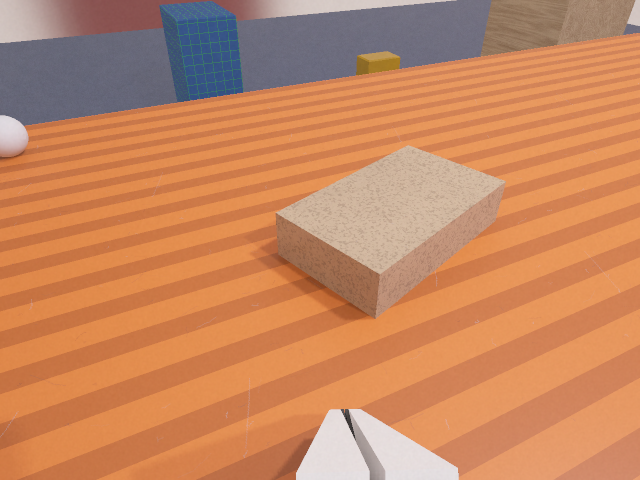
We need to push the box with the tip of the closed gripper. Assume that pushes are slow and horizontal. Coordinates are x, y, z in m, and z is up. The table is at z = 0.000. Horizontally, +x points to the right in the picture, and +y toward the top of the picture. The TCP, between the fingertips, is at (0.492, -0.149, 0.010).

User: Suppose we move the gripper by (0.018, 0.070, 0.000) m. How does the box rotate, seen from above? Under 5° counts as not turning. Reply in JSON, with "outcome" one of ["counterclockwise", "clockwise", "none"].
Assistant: {"outcome": "none"}
